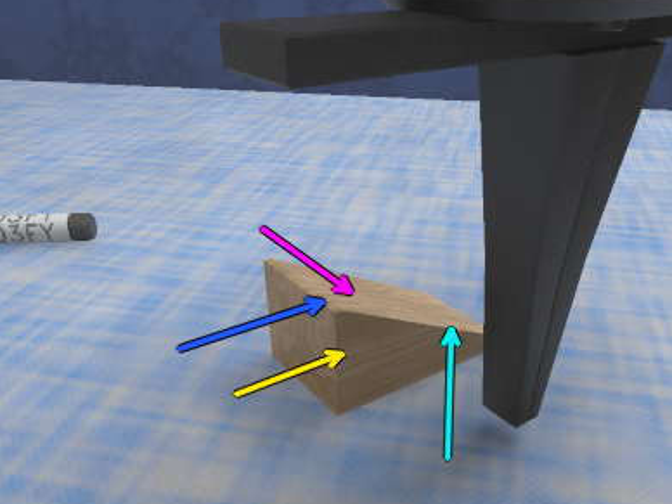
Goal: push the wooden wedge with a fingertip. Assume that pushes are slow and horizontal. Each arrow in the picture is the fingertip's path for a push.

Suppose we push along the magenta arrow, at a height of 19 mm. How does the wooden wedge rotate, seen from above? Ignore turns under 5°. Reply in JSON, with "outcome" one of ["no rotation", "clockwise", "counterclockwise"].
{"outcome": "no rotation"}
